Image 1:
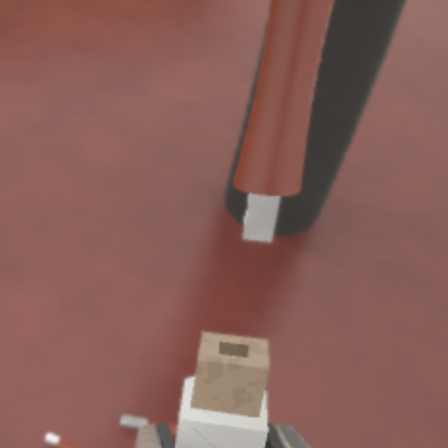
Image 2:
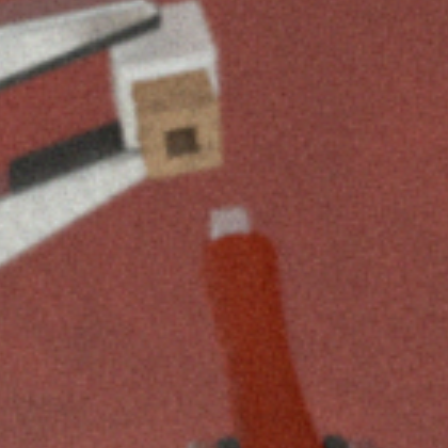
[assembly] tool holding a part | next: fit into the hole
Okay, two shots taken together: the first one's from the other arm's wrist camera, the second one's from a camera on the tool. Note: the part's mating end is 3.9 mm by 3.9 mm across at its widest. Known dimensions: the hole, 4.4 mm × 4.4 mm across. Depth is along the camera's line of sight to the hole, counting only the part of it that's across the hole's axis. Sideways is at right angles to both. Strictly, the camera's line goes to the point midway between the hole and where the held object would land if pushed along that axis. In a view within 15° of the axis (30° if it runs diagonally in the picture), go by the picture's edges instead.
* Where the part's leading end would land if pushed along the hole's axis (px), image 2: (202, 140)
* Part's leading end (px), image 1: (256, 235)
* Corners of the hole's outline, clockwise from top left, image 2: (163, 131), (197, 124), (199, 152), (166, 159)
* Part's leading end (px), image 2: (228, 221)
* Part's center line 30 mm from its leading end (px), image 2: (267, 407)
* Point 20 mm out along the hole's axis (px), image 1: (258, 217)
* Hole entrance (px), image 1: (234, 349)
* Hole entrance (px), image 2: (181, 142)
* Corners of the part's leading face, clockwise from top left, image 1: (243, 229), (271, 232), (271, 242), (242, 239)
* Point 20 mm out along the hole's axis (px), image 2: (211, 240)
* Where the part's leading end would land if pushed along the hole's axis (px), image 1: (236, 342)
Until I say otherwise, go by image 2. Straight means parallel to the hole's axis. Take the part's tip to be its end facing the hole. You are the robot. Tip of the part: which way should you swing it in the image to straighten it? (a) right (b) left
b
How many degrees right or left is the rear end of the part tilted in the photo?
4° left.
